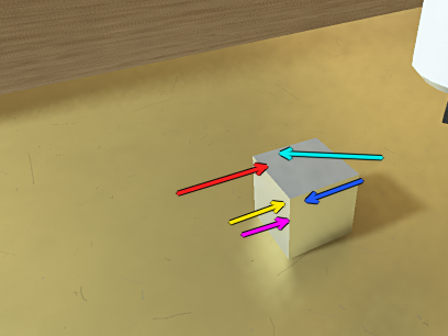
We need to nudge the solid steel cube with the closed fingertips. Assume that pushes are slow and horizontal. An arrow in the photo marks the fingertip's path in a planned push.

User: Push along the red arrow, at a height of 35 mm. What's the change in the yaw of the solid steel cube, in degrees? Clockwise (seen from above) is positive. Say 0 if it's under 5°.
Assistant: 16
